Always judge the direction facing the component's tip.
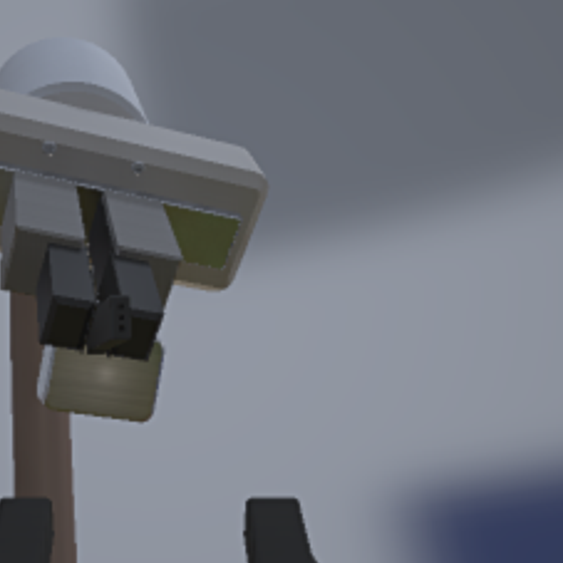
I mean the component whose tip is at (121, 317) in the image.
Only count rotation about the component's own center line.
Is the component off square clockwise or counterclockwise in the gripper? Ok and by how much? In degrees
Counterclockwise, 9°

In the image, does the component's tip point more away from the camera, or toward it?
Toward
